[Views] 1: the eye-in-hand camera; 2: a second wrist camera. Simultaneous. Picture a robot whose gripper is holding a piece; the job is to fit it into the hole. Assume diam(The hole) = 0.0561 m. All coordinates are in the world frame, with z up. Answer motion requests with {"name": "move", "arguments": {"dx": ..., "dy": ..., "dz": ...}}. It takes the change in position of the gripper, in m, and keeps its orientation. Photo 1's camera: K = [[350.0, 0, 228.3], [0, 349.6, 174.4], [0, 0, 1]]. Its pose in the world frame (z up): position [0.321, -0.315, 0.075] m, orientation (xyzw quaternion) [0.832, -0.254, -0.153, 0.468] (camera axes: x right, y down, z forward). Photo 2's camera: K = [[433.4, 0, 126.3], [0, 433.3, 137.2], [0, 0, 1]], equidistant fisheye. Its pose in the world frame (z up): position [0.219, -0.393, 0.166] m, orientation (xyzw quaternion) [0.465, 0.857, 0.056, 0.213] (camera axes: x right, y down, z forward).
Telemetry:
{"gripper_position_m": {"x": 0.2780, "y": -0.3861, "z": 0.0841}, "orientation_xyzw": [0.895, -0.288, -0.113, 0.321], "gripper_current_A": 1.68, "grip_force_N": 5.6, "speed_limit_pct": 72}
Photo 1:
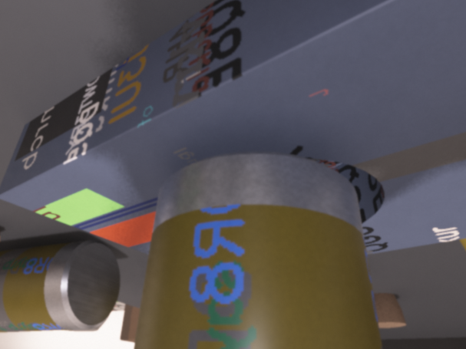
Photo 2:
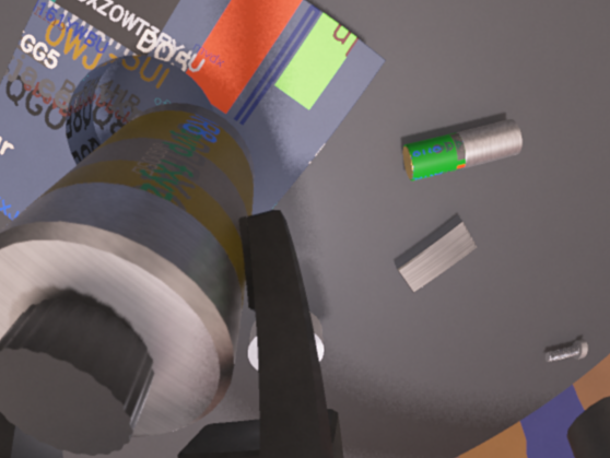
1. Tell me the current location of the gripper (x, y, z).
{"x": 0.2780, "y": -0.3861, "z": 0.0841}
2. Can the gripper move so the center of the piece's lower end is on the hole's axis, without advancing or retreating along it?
{"name": "move", "arguments": {"dx": -0.0004, "dy": -0.0195, "dz": 0.0000}}
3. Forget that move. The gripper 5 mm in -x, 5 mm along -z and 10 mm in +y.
{"name": "move", "arguments": {"dx": -0.0050, "dy": 0.0100, "dz": -0.0050}}
